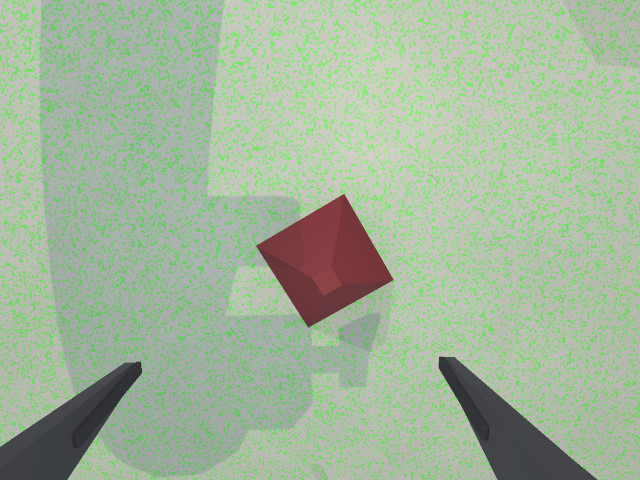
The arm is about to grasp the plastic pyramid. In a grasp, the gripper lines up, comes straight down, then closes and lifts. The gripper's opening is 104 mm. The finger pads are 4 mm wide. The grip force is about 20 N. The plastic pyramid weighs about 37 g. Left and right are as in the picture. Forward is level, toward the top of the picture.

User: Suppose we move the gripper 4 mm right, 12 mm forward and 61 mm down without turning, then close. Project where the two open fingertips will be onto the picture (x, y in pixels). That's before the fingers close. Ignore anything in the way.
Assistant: (202, 281) and (408, 278)

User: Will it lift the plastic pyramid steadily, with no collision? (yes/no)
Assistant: no
